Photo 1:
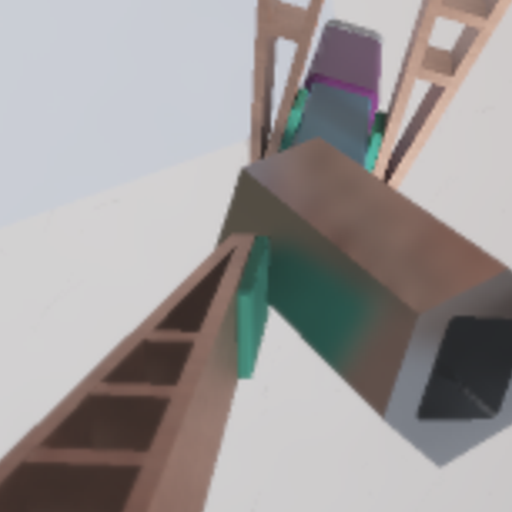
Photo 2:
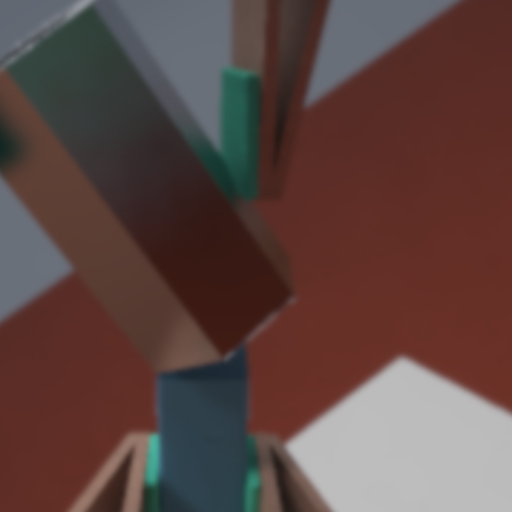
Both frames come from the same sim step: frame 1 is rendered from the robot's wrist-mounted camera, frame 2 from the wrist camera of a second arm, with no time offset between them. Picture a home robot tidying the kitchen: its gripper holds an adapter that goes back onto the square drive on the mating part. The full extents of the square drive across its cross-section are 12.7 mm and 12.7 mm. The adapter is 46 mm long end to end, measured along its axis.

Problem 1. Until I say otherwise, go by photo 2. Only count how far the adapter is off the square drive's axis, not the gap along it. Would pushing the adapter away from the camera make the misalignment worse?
Yes

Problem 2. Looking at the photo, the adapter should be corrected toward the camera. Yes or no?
Yes

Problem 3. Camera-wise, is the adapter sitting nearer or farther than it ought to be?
farther

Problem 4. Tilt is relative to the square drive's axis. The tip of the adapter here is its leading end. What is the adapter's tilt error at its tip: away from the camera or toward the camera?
The tip is off by 3° away from the camera.

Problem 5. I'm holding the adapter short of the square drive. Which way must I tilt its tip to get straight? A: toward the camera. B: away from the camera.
A

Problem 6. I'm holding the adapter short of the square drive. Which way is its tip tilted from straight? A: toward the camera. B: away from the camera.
B

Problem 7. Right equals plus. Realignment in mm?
-3.1 mm

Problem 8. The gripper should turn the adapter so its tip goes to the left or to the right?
So the tip goes to the left.

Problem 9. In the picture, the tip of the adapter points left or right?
right

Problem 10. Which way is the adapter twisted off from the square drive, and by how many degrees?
Clockwise, 3°

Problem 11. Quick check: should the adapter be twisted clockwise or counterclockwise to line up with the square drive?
counterclockwise
